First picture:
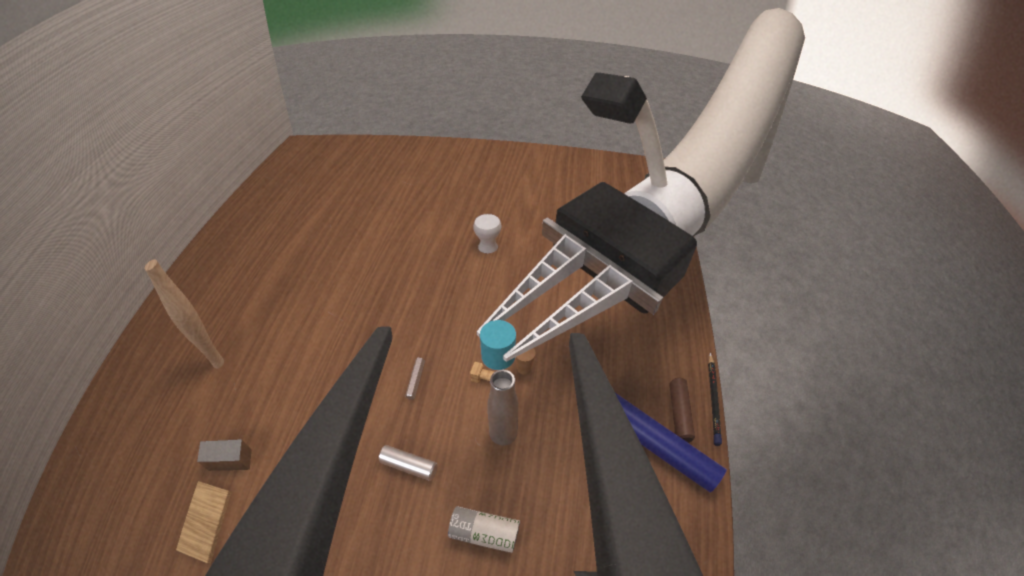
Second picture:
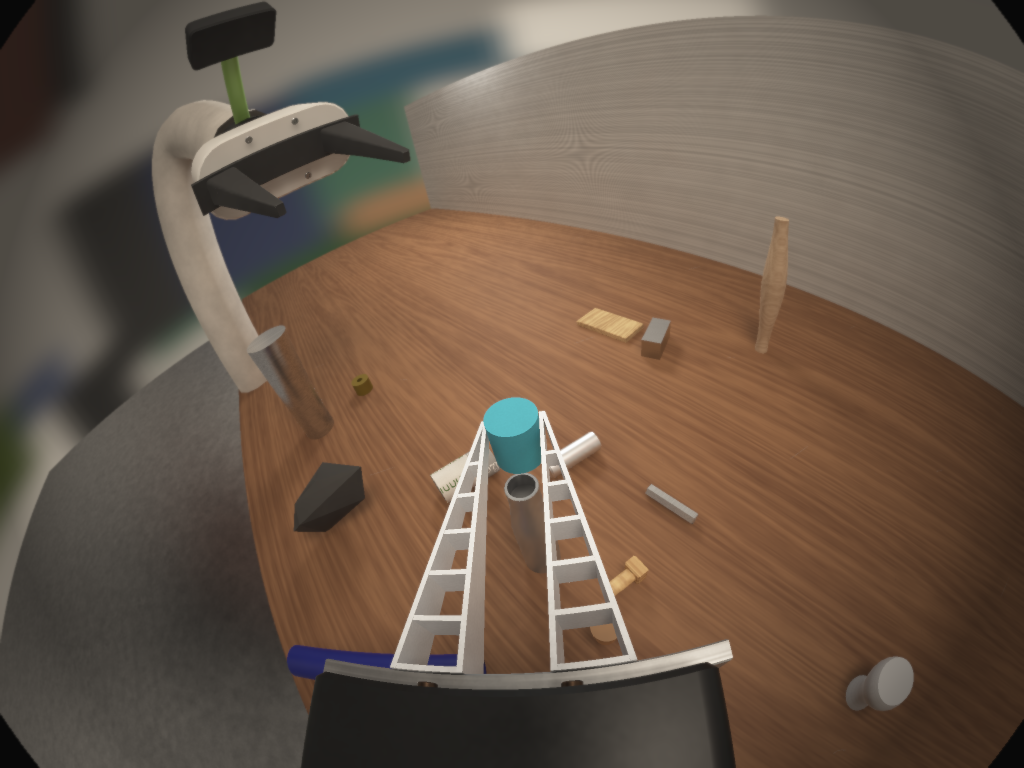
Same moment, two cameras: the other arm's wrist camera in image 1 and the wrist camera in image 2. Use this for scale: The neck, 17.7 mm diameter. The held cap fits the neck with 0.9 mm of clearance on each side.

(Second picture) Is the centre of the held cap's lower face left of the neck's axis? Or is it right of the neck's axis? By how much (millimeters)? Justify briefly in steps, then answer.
Leading end at [520, 454], neck at [521, 486]
Gap along the axis ≈ 24.9 mm
Pushed straight on, it lands at [528, 485]
Its miss has a component of 7.5 px right
Scale that way ≈ 2.0 px/mm
Offset = 7.5 / 2.0 = 3.8 mm
Answer: right, 3.8 mm
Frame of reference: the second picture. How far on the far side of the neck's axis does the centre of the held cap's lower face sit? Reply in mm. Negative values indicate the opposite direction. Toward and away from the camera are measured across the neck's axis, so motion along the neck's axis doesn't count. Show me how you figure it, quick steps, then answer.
The second picture: leading end at [520, 454], neck at [521, 486]
The first picture: leading end at [498, 356], neck at [502, 379]
Let g be the gap along the axis, d the offset away from the second picture's camera, and s the offset to the right in the second picture
s ≈ 3.8 mm
In the second picture it looks 14.0 mm out along the axis: 0.59 g + 0.81 d - 0.01 s = 14.0
In the first picture it looks 15.7 mm out along the axis: 0.53 g - 0.68 d + 0.51 s = 15.7
Solving: g = 24.9 mm, d = -0.8 mm
Answer: -0.8
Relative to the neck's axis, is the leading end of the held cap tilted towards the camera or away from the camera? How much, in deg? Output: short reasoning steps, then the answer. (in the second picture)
If it were straight, the held cap would be seen about 41° from end-on
It's seen about 41° from end-on
Its tail end leans 41 - 41 = 0°
Answer: 0 degrees
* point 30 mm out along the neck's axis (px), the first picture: [502, 355]
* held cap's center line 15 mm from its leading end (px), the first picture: [498, 342]
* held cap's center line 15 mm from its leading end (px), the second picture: [514, 431]
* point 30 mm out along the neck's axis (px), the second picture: [510, 447]
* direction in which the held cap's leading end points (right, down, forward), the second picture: [0.18, 0.76, 0.62]
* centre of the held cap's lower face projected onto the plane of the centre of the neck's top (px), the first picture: [498, 376]
